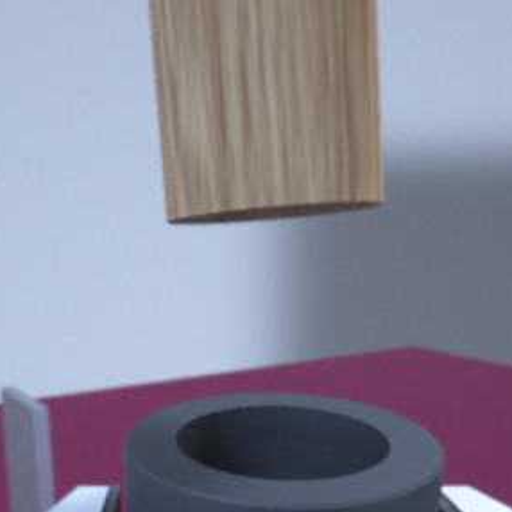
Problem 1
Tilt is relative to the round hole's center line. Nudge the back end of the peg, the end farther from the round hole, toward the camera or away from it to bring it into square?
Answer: Toward the camera
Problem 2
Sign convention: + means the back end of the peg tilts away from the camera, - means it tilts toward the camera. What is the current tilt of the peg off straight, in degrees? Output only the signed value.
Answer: +8
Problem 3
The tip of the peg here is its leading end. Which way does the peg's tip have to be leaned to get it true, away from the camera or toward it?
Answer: Away
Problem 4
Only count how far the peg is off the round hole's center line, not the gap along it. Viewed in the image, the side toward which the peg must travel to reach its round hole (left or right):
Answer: Right
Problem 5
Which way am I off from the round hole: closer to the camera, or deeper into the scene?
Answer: Deeper into the scene.
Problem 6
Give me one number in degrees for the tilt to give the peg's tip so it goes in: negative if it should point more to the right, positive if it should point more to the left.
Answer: +6°
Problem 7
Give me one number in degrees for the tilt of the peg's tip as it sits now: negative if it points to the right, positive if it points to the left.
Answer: -6°
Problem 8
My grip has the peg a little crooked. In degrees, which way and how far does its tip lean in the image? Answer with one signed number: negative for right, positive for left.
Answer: -6°
